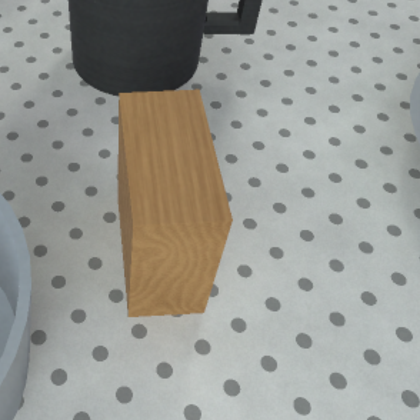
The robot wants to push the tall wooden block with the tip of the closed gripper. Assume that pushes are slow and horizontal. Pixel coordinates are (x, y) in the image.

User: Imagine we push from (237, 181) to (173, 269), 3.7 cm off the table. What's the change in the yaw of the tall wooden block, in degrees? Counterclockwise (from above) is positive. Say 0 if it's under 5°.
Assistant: -29

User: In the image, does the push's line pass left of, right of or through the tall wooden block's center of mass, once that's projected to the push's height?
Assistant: Right of it

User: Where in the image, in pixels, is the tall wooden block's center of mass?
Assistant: (162, 206)
